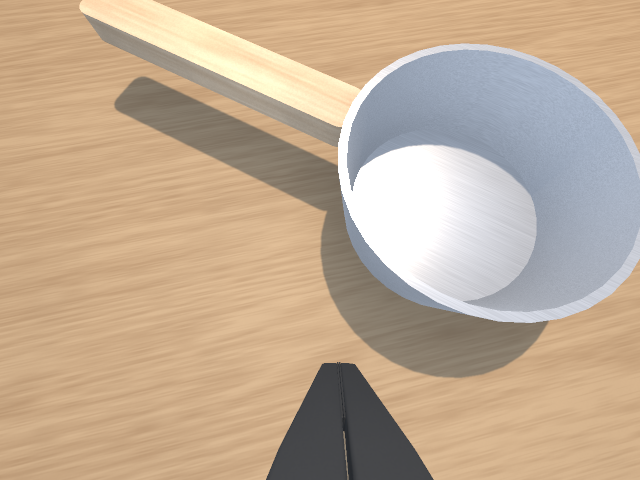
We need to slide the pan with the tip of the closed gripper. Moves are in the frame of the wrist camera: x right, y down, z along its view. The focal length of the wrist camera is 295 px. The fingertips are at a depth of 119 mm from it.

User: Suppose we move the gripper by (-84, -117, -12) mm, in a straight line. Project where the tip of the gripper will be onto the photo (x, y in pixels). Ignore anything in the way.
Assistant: (109, 61)

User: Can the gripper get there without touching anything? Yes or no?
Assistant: Yes

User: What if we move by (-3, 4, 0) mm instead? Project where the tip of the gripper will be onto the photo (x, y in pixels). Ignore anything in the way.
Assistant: (329, 379)

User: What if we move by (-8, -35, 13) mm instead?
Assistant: (318, 276)

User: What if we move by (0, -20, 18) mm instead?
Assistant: (335, 307)

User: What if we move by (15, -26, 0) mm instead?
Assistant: (376, 302)
